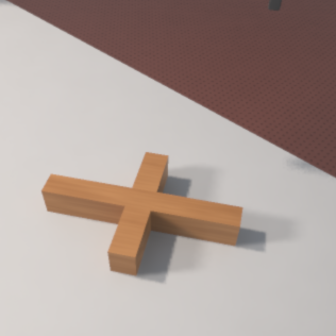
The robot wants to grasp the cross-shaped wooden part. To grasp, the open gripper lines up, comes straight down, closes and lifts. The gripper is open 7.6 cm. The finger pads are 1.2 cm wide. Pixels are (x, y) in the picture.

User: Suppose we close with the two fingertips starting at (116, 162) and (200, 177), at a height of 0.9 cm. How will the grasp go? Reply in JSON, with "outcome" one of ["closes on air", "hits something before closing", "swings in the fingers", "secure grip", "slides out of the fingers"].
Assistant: {"outcome": "secure grip"}
